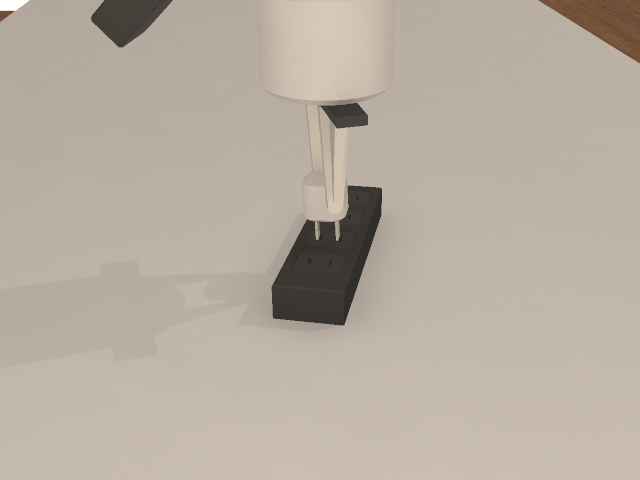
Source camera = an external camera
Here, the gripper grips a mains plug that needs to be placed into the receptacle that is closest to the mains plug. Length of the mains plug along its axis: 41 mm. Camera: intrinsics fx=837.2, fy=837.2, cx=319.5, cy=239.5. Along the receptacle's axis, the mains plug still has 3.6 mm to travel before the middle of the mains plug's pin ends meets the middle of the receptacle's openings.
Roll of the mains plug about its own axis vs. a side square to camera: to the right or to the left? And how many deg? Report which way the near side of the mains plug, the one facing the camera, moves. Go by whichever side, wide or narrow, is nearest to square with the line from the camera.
11 deg left
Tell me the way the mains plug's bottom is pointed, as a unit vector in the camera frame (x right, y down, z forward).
[0.06, 0.88, 0.48]
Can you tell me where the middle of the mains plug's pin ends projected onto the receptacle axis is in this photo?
[330, 233]
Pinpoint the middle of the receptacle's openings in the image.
[330, 238]
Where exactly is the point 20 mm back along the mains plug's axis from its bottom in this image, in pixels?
[326, 209]
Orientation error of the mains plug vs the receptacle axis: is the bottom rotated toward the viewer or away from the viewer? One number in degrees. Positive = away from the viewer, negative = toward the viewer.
2
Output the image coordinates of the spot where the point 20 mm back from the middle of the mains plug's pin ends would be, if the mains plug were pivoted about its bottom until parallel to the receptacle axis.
[327, 209]
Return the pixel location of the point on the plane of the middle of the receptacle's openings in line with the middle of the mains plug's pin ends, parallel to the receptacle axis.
[328, 243]
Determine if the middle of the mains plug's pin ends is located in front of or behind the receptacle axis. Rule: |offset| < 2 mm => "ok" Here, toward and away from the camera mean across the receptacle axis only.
in front
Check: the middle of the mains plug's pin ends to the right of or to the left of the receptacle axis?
left
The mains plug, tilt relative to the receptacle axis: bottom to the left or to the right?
right
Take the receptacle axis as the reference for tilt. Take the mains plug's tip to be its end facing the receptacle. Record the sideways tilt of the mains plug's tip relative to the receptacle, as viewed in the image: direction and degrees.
Right, 3°
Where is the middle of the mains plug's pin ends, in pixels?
[327, 238]
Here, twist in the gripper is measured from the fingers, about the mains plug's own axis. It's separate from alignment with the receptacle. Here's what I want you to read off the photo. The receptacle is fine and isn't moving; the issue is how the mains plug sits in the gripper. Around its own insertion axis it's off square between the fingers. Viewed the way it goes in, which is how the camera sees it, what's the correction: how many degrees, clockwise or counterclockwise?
24 degrees counterclockwise
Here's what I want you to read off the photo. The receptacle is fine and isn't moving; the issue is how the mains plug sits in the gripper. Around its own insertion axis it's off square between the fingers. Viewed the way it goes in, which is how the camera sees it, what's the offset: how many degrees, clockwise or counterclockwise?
24 degrees clockwise
